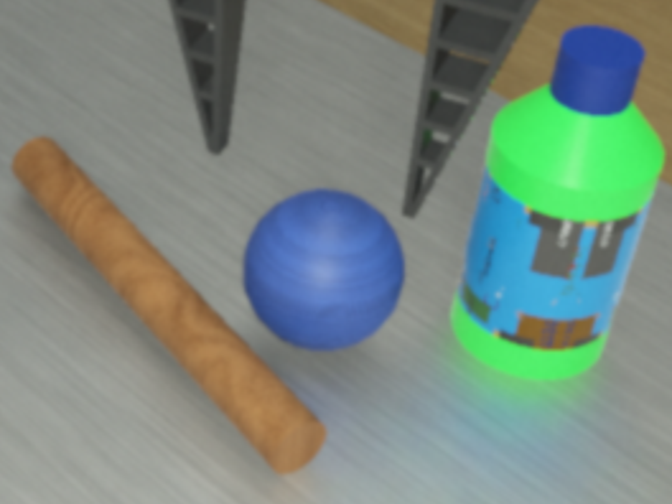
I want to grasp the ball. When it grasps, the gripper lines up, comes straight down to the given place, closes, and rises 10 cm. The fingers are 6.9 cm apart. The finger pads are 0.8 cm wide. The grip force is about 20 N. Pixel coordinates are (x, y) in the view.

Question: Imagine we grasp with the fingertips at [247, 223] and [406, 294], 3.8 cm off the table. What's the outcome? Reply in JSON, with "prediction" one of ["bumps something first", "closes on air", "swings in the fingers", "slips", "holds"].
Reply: {"prediction": "holds"}
